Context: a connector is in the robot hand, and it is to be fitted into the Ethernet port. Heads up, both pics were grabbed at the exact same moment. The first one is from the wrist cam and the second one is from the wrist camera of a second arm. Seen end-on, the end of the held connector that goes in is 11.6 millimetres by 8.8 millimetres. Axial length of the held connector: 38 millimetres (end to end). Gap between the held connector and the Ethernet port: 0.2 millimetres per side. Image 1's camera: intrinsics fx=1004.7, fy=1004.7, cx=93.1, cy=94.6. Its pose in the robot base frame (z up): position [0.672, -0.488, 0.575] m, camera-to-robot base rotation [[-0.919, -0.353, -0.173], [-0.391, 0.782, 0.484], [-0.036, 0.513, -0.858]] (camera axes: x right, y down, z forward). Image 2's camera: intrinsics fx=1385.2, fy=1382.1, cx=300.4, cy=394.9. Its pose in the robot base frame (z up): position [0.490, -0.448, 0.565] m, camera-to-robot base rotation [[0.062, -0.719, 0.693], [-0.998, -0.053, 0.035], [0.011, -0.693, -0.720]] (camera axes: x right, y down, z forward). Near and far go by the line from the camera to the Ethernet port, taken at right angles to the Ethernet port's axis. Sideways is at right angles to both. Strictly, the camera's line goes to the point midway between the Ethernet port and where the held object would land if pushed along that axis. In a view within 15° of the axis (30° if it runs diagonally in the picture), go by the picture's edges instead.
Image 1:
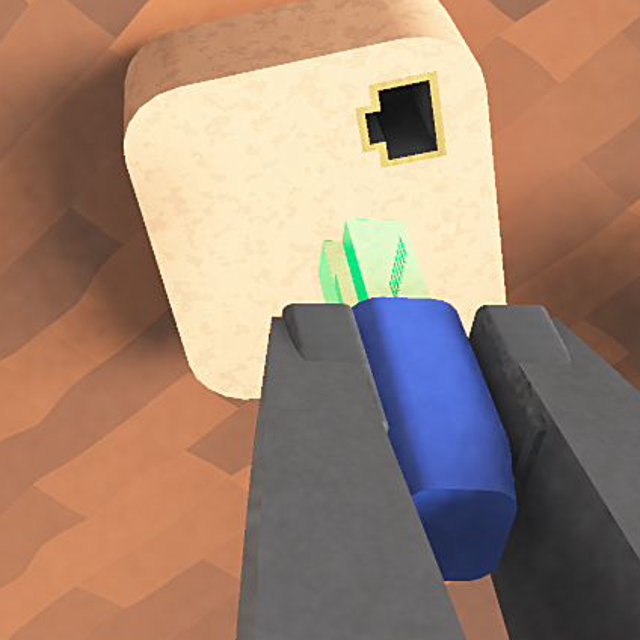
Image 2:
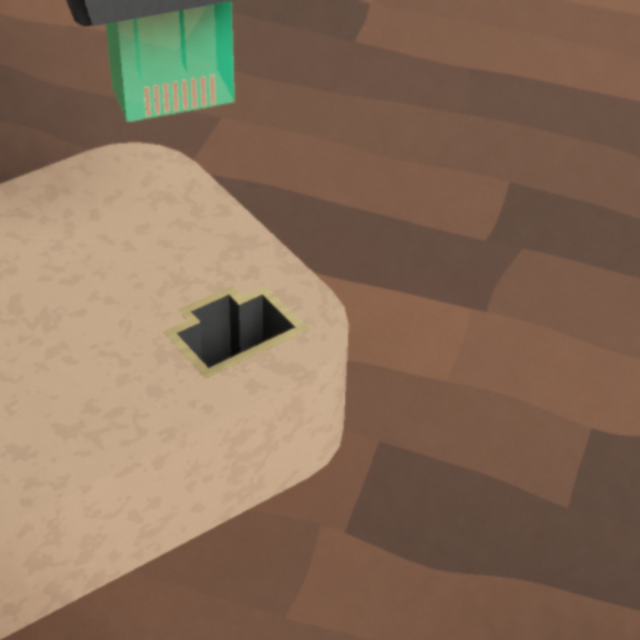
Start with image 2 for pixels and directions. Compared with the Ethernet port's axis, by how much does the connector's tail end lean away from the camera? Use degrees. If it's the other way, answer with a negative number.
0.0
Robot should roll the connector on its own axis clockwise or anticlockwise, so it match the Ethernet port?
anticlockwise
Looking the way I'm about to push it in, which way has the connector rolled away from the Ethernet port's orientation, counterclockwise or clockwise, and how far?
Clockwise, 16.1°.
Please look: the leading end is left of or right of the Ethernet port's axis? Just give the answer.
left
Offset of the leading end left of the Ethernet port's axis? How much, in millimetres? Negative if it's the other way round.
5.7
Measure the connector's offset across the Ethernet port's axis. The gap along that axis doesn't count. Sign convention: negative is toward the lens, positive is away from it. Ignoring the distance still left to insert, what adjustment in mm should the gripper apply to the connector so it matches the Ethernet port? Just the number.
-9.3
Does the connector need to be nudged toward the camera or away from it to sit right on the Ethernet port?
Toward it
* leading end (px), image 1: [366, 256]
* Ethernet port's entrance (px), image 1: [408, 120]
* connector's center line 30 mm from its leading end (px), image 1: [428, 463]
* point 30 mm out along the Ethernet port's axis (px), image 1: [469, 261]
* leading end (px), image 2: [172, 96]
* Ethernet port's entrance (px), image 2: [236, 330]
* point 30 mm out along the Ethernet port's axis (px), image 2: [229, 112]
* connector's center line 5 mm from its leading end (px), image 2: [170, 55]
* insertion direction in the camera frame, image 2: [-0.01, 0.69, 0.72]
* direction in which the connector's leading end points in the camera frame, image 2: [-0.01, 0.69, 0.72]
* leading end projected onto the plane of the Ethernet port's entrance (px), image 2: [184, 279]
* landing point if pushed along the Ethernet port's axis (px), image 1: [330, 138]
